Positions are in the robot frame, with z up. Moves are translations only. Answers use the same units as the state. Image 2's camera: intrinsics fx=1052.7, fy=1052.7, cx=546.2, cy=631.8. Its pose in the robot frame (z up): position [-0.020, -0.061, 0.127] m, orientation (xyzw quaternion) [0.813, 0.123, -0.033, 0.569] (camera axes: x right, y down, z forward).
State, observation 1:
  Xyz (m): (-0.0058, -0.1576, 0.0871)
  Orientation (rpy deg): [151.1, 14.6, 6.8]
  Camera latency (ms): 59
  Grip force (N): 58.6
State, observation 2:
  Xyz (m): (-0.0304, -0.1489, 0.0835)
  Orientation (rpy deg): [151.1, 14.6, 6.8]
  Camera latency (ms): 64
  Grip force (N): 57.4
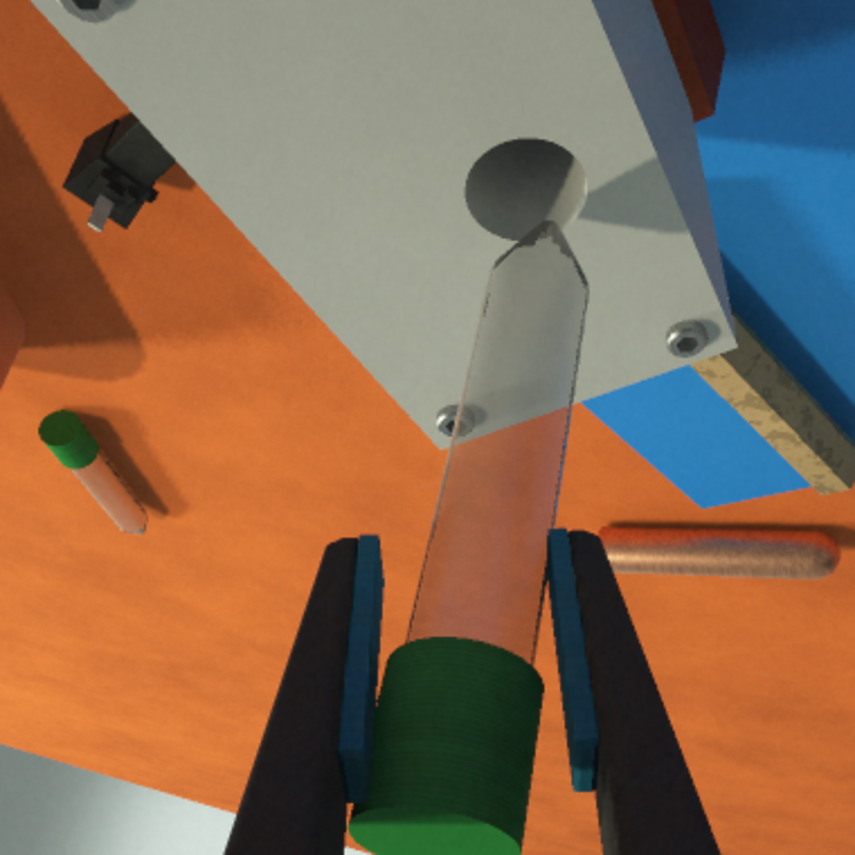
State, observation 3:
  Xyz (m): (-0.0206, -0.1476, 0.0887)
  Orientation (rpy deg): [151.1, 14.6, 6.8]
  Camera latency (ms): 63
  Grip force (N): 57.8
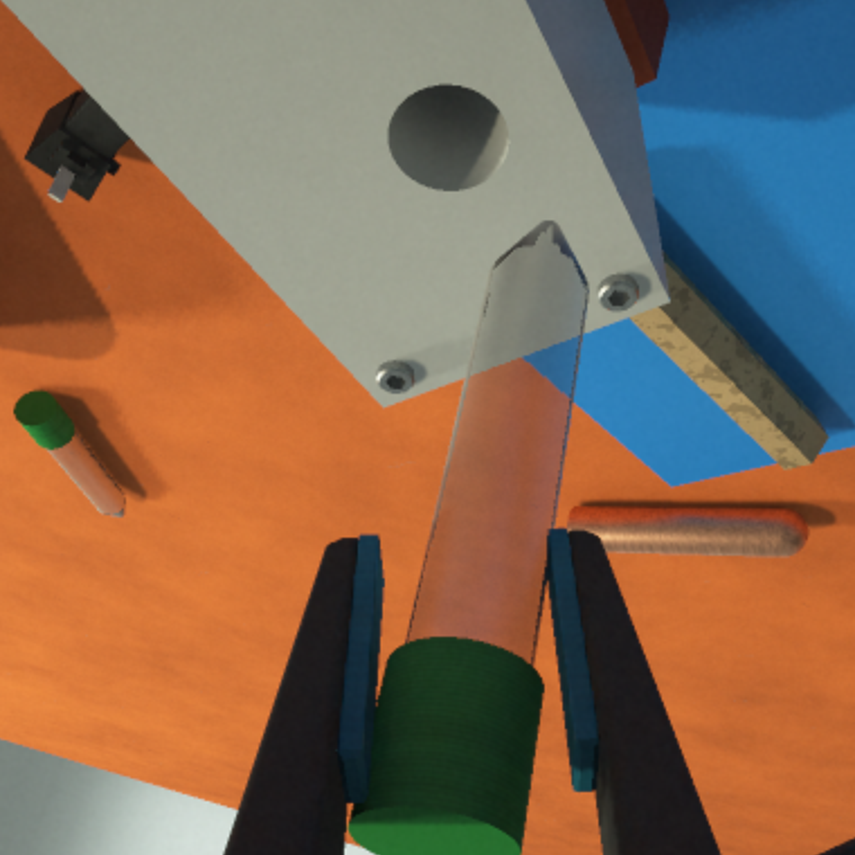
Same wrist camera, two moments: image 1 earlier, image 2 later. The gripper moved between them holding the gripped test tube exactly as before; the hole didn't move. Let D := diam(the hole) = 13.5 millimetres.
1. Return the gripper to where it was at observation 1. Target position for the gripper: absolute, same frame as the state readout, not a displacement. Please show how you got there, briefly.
Now at (-0.0206, -0.1476, 0.0887)
Move by (0.0148, -0.0100, -0.0016)
x: -0.0206 + 0.0148 = -0.0058
y: -0.1476 - 0.0100 = -0.1576
z: 0.0887 - 0.0016 = 0.0871
Answer: (-0.0058, -0.1576, 0.0871)
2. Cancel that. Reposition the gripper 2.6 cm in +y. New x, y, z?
(-0.0206, -0.1216, 0.0887)
